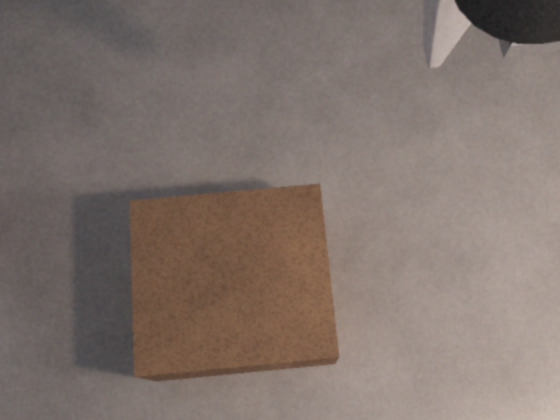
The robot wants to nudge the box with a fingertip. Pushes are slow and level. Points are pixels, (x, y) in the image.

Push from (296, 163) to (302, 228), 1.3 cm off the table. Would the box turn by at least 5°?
Yes.
